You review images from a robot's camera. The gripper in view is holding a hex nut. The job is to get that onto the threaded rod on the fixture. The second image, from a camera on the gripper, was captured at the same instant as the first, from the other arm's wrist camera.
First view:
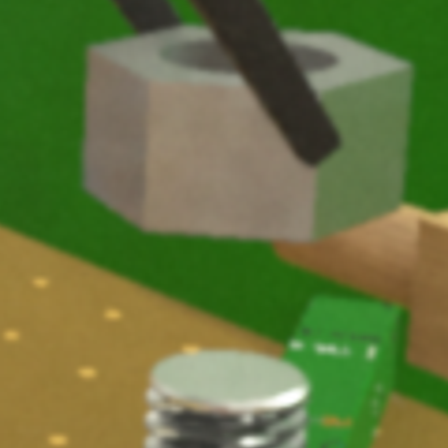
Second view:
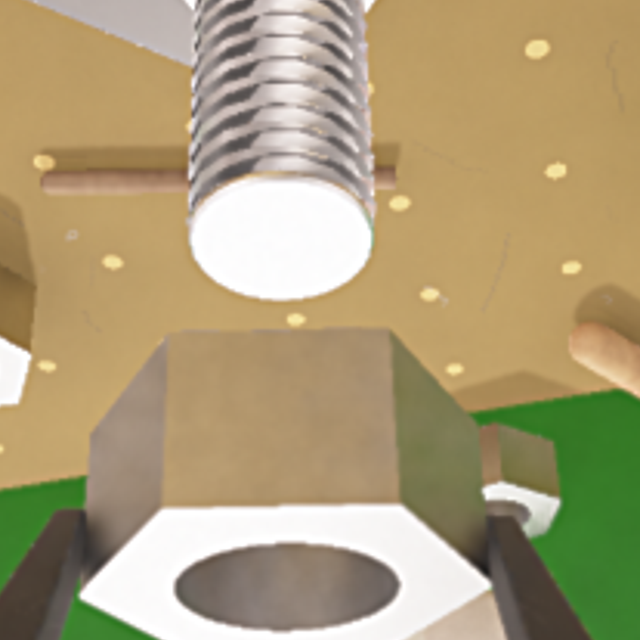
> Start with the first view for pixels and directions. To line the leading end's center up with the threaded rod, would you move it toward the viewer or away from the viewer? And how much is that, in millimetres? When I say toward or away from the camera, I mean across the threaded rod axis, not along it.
0 mm
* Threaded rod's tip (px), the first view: [228, 375]
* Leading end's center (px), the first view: [240, 200]
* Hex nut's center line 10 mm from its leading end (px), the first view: [244, 116]
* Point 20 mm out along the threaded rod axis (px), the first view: [238, 214]
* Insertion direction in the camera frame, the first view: [-0.02, 0.94, 0.34]
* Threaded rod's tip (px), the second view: [281, 244]
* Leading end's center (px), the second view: [284, 426]
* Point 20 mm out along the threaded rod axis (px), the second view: [283, 410]
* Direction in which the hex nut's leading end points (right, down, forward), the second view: [-0.03, -0.90, 0.44]
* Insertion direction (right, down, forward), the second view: [-0.02, -0.90, 0.44]
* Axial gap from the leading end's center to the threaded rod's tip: 22 mm
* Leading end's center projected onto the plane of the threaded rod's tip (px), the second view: [282, 245]
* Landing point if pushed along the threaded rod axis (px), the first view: [229, 375]
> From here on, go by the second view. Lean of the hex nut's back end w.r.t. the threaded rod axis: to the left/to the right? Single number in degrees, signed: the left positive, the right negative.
0
